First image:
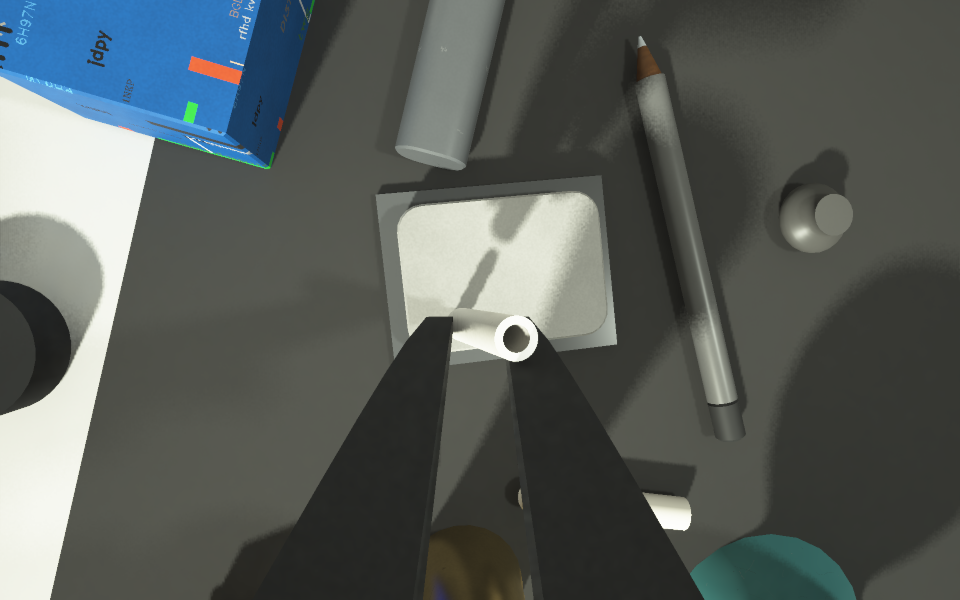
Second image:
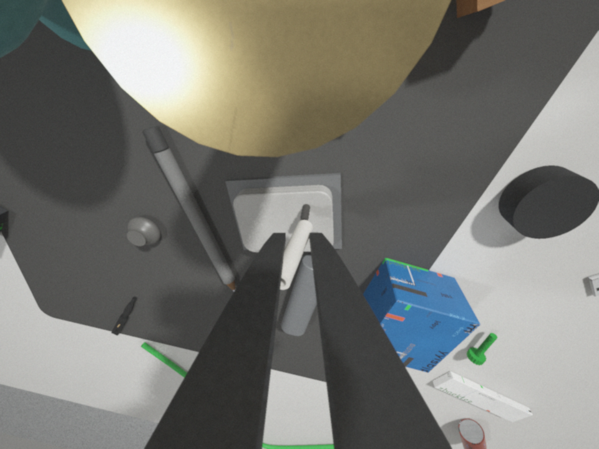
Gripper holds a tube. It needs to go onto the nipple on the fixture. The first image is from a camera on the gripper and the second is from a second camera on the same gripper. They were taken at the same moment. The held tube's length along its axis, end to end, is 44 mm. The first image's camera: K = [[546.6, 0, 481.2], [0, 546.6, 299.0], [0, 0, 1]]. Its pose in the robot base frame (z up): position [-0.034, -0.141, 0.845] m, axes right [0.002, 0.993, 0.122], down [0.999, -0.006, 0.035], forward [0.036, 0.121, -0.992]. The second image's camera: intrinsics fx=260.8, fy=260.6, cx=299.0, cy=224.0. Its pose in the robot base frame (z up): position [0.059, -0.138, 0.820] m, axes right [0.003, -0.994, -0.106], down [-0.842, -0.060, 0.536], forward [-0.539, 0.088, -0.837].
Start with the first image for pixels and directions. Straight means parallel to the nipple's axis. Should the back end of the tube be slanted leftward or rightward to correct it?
It should be slanted leftward.

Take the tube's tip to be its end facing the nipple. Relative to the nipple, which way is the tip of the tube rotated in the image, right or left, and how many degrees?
Left, 9 degrees

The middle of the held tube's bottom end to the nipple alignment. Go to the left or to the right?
right

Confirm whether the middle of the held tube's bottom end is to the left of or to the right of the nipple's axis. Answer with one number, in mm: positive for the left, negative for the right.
1.3

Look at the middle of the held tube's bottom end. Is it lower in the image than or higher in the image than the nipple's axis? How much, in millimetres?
lower, 0.4 mm

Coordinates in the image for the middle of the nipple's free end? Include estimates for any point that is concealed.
[464, 320]

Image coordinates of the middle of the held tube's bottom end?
[461, 324]

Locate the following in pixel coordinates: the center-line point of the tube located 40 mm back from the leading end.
[509, 336]

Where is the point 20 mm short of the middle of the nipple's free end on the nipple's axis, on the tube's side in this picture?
[471, 326]

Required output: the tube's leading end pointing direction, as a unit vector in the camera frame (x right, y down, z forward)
[-0.28, -0.02, 0.96]

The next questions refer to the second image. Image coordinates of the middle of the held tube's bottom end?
[305, 226]

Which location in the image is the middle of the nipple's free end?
[304, 220]

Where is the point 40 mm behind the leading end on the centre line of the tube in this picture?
[283, 274]

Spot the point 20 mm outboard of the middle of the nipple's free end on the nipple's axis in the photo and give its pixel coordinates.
[300, 240]

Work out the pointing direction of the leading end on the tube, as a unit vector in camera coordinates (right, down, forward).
[0.26, -0.53, 0.81]

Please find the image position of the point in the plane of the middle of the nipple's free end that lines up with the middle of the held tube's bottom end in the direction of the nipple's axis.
[306, 220]

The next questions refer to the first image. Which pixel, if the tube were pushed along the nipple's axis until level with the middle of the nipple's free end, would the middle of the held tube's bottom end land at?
[459, 322]

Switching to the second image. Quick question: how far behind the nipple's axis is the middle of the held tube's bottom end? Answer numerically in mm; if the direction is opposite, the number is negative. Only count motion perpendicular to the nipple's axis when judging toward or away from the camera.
-0.6

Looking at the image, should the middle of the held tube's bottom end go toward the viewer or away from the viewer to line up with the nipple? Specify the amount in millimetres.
away, 0.6 mm
